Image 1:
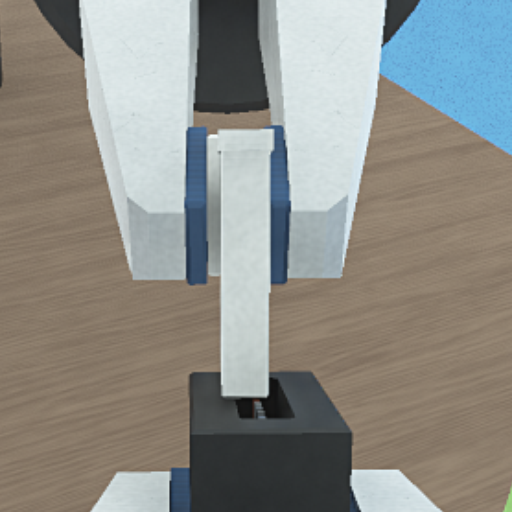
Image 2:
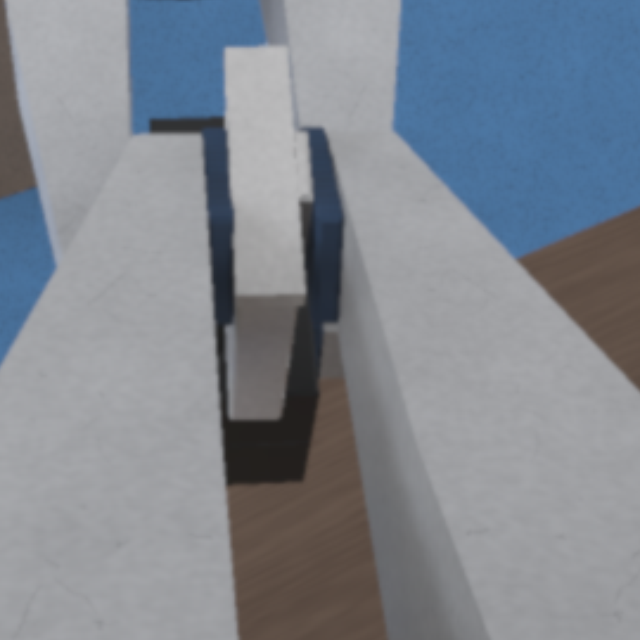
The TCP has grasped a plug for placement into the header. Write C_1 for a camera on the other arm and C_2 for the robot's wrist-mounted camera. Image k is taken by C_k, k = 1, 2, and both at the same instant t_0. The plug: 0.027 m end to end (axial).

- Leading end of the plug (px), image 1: [242, 381]
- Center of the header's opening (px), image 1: [260, 396]
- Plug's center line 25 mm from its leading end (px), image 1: [242, 158]
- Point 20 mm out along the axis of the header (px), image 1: [261, 209]
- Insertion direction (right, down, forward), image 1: [0.01, 0.96, 0.27]
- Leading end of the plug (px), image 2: [249, 313]
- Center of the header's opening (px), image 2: [229, 247]
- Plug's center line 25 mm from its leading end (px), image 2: [261, 179]
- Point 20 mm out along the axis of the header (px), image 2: [234, 135]
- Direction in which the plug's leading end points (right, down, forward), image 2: [0.00, 0.51, 0.86]
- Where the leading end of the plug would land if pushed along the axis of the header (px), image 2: [249, 314]
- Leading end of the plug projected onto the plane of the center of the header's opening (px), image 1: [242, 384]
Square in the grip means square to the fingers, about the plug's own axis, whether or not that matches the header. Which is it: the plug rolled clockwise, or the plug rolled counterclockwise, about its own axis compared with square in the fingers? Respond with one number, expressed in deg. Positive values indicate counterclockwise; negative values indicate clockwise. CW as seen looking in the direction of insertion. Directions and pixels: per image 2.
0.4
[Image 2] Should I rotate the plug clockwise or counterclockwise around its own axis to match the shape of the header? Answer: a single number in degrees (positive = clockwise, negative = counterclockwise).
-1.3
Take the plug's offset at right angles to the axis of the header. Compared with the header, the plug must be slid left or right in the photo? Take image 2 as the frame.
Left
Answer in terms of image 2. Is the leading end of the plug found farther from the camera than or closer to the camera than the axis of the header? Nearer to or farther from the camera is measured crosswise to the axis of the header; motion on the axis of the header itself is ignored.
Closer
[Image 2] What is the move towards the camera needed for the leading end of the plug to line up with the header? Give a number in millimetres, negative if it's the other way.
-8
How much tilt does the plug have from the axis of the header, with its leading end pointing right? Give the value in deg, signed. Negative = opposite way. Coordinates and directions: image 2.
-0.2
